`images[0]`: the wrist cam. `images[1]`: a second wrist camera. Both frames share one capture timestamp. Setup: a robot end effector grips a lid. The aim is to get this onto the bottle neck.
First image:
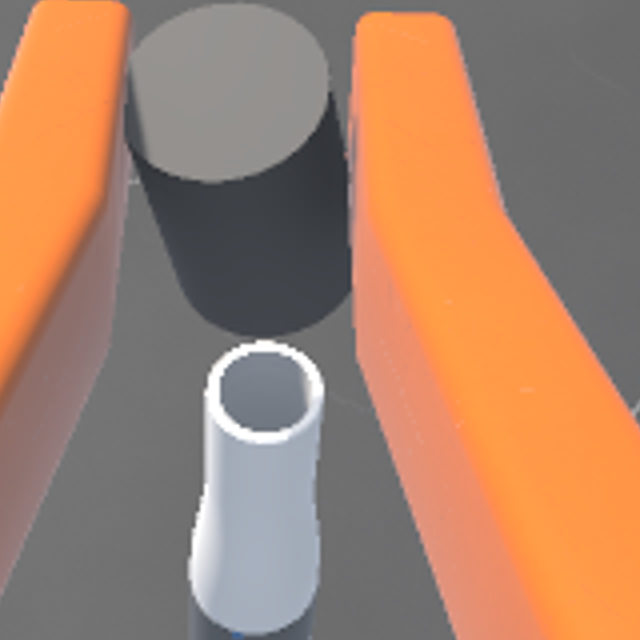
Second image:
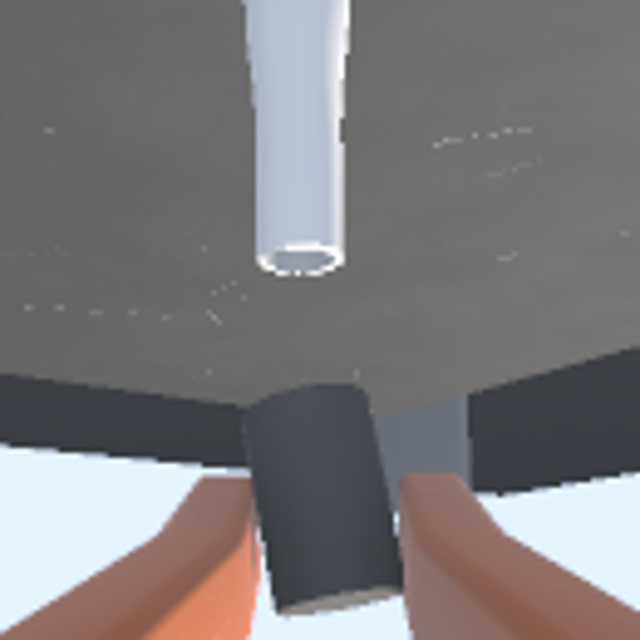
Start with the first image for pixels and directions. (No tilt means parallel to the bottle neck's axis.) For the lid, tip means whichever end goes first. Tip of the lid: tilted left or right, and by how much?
Right by 10°
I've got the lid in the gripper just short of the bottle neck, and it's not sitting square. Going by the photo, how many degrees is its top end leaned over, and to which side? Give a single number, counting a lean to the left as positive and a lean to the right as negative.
10°
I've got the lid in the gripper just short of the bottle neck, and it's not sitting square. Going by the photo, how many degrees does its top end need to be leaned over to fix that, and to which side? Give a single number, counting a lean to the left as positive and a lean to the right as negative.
-10°
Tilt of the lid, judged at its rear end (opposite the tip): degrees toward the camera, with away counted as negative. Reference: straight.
4°
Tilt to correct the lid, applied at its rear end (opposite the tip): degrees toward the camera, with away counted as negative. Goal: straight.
-4°
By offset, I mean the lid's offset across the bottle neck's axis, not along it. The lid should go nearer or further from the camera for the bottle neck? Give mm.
Nearer, 3.3 mm.
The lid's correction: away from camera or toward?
Toward the camera.
